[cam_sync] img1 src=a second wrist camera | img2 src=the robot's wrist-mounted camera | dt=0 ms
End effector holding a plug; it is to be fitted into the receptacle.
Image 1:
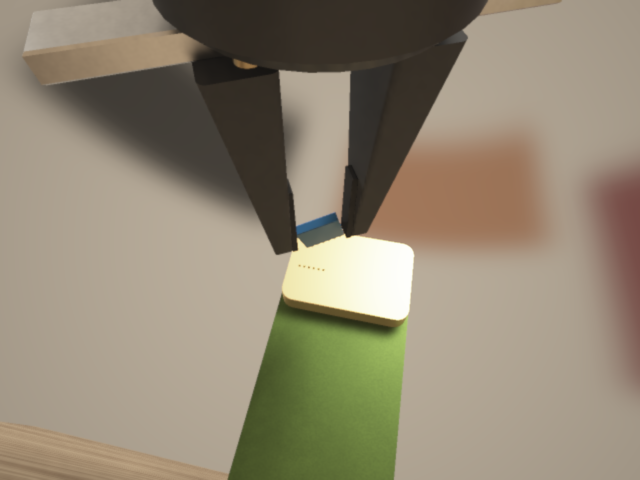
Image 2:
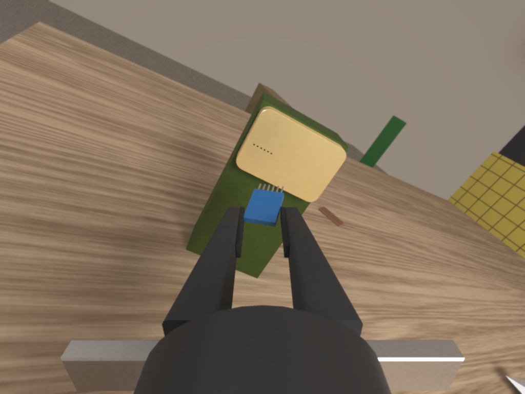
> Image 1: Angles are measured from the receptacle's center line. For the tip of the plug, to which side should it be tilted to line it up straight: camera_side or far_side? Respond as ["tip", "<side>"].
["tip", "camera_side"]
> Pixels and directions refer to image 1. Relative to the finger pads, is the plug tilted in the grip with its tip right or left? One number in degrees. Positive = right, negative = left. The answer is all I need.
14.1
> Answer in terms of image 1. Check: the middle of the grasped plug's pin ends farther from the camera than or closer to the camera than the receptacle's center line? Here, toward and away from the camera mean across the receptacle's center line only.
Closer
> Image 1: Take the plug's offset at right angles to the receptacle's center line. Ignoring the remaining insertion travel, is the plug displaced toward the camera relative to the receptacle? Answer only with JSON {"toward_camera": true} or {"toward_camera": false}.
{"toward_camera": true}
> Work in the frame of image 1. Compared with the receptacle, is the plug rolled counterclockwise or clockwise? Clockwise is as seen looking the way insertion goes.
Counterclockwise
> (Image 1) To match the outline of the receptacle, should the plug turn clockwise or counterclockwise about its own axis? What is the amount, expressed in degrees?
Clockwise, 28.3°
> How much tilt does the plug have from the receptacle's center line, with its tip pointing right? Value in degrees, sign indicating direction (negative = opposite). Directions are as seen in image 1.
9.2
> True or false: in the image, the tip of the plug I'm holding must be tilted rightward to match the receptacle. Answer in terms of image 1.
False
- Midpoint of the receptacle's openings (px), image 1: (311, 267)
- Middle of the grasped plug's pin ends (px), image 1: (326, 241)
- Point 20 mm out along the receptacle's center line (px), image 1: (310, 247)
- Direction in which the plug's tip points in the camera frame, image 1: [0.16, 0.23, 0.96]
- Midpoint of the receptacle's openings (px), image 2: (262, 149)
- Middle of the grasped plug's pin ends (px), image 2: (271, 185)
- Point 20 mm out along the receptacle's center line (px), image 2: (262, 160)
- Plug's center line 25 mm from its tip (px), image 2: (260, 218)
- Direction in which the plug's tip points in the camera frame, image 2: [0.24, -0.68, 0.69]
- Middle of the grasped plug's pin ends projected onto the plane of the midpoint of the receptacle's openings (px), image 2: (270, 161)
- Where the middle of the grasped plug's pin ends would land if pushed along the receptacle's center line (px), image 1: (325, 279)
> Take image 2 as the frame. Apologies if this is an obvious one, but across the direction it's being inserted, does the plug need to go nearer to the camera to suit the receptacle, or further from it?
nearer
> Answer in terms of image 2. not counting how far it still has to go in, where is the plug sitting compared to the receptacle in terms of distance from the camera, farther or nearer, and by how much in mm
farther, 8.9 mm
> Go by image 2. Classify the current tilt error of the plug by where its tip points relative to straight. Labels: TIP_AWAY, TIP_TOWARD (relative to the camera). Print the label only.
TIP_TOWARD
